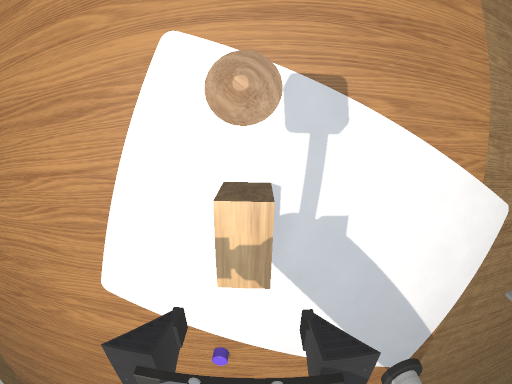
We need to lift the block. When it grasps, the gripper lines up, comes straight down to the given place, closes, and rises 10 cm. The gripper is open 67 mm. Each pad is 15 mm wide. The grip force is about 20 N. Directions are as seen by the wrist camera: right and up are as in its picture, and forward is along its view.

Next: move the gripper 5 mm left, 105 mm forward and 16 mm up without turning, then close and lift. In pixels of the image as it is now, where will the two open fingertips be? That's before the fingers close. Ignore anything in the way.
(208, 252) and (278, 252)

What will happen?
It's held firmly, and lifts cleanly.
